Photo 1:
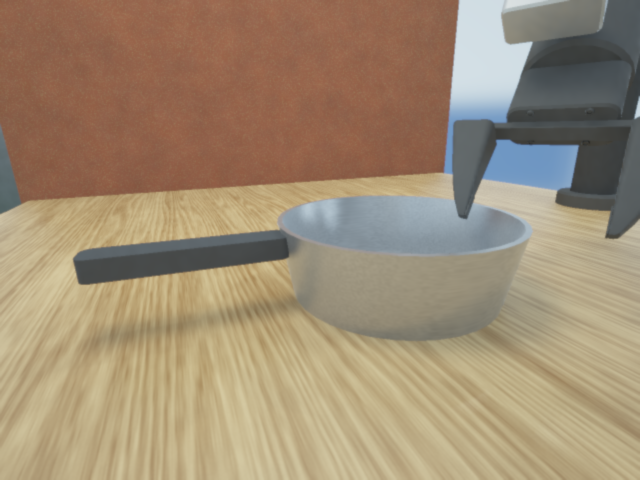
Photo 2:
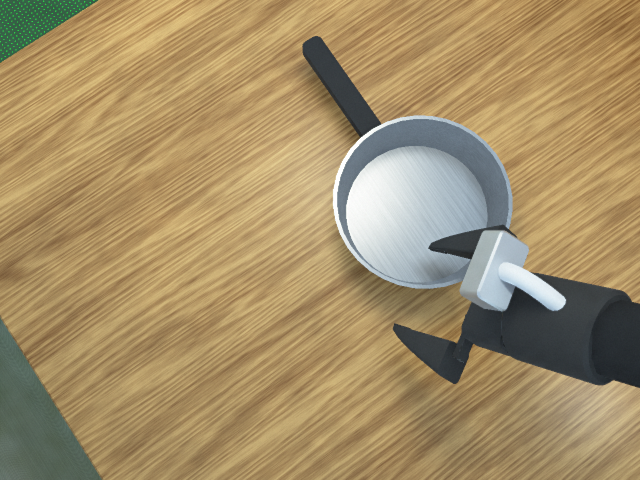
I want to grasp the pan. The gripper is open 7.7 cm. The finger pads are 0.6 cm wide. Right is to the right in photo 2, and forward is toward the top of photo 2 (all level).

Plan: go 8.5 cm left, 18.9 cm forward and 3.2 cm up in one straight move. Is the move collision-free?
Yes.
